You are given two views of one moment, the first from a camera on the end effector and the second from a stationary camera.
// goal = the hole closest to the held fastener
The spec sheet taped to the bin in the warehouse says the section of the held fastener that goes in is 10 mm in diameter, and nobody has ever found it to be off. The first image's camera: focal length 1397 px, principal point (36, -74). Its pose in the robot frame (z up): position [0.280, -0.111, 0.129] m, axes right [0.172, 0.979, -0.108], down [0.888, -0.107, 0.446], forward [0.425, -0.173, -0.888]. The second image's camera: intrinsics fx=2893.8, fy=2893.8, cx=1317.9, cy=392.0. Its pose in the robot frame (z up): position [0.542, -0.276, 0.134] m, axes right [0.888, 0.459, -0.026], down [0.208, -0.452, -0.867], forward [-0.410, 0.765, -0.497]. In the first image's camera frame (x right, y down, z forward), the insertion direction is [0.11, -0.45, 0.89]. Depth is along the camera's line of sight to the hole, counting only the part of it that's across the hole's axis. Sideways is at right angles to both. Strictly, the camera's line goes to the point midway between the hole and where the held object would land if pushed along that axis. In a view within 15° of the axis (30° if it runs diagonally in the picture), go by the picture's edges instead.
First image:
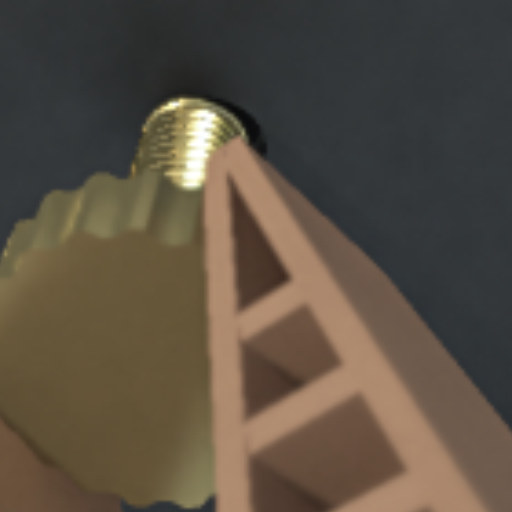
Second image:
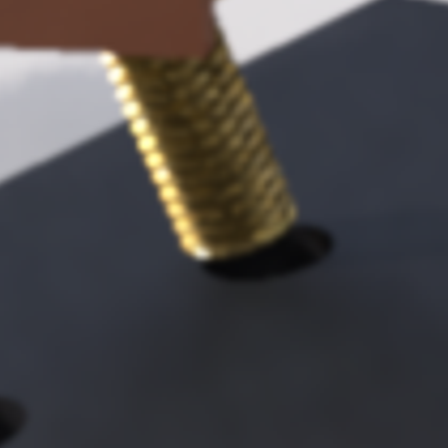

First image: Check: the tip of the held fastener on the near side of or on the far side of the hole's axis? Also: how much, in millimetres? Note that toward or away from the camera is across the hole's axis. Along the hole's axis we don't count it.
1.8 mm to the near side
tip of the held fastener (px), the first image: (195, 144)
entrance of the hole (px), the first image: (205, 148)
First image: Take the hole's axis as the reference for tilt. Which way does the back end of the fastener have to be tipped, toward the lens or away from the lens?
Away from the lens
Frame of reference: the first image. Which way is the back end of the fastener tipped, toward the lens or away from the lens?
Toward the lens
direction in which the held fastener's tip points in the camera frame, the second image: [0.16, 0.83, 0.54]
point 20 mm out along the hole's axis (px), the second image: (218, 37)
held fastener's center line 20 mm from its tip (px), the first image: (162, 276)
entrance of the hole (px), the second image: (268, 252)
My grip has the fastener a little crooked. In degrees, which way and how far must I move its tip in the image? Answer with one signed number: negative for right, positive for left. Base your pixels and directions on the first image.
7.0°
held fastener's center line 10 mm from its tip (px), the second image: (199, 129)
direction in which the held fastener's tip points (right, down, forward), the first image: [0.23, -0.37, 0.90]
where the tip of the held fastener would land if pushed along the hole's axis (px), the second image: (246, 250)
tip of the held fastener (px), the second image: (241, 230)
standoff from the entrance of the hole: 2.0 mm
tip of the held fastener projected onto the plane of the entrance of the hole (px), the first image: (195, 131)
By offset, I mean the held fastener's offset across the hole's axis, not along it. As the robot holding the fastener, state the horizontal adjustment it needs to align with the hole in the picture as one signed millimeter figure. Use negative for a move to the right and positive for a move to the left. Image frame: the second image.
-1.7 mm
